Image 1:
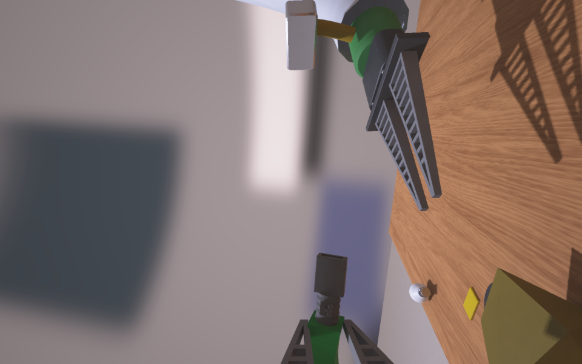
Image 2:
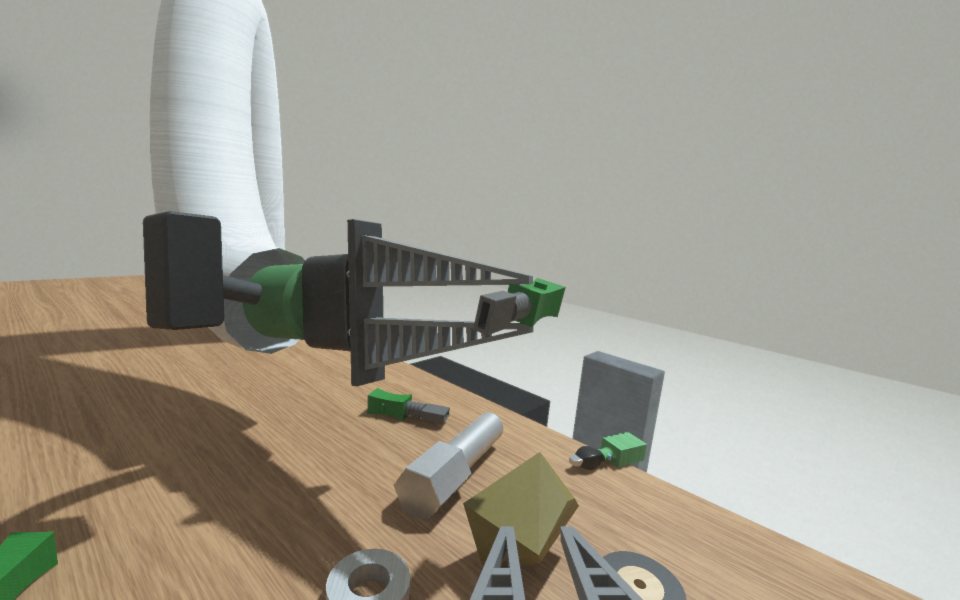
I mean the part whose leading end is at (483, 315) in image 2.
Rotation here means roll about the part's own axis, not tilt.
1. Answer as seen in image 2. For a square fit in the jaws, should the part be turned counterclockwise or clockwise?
Counterclockwise
